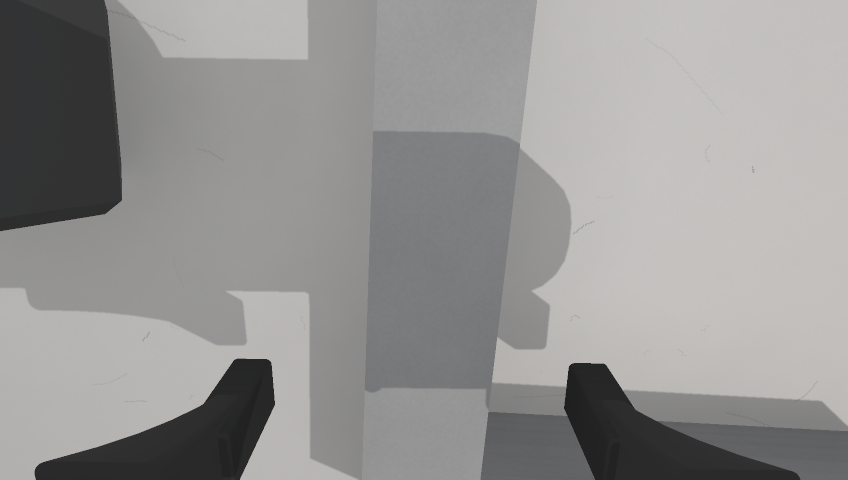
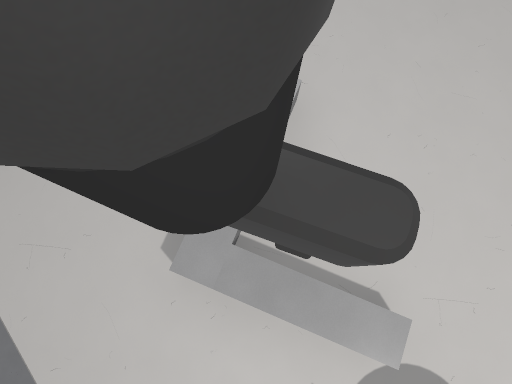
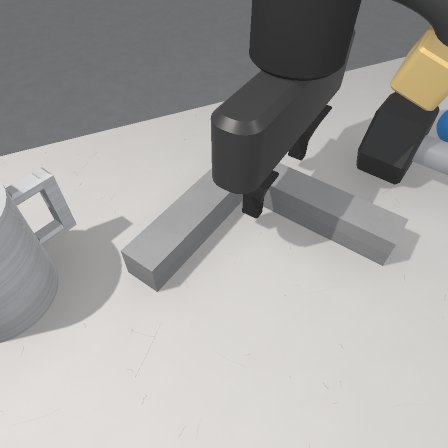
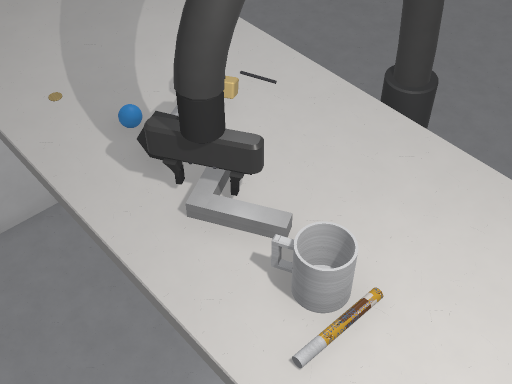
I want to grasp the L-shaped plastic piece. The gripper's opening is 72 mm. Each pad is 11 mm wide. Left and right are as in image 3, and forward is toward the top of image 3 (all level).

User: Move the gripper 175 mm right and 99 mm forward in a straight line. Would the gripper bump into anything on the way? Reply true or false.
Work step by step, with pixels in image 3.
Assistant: Path of the gripper's tip: (275, 181) to (438, 116)
Height above the table: 17 mm to 17 mm
After 22 mm, a finger hits the L-shaped plastic piece at (286, 193).
Answer: true
